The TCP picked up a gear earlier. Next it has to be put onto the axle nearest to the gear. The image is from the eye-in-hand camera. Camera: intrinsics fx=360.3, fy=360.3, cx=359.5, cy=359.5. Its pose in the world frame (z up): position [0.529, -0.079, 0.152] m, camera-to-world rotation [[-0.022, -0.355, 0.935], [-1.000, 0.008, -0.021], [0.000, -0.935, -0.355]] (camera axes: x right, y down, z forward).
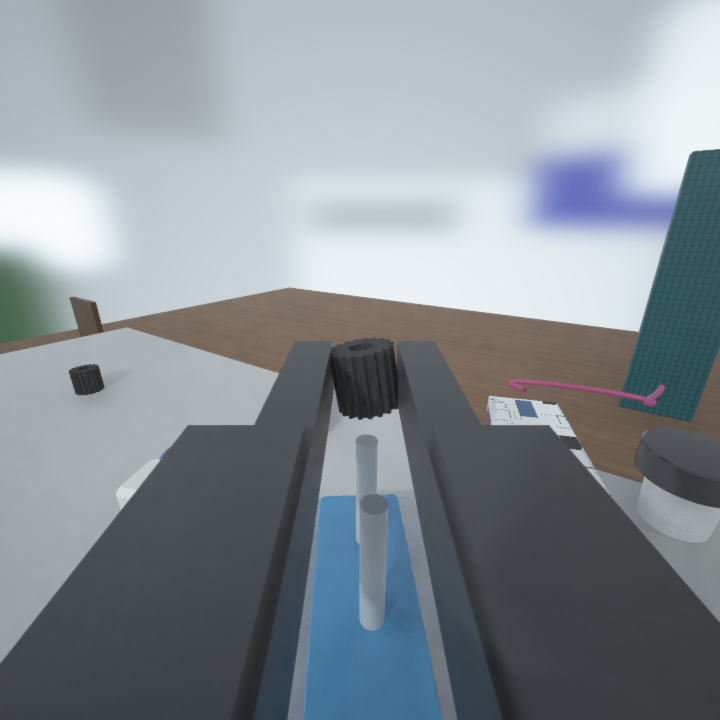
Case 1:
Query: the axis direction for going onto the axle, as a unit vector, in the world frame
[0.00, 0.00, -1.00]
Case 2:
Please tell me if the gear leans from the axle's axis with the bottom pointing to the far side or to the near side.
Near side
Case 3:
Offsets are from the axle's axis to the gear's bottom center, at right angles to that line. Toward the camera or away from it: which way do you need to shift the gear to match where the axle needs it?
Toward
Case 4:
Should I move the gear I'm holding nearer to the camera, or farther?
I should move it nearer.
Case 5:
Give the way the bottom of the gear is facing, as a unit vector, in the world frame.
[-0.05, -0.15, -0.99]
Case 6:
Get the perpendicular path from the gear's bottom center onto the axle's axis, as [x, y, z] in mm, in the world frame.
[-1.4, 1.1, 0.0]
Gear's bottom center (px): (369, 404)
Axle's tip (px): (366, 440)
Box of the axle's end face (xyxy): [355, 434, 377, 446]
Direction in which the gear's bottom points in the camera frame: [0.15, 0.94, 0.31]
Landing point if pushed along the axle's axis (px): (369, 438)
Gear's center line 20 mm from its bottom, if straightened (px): (370, 354)
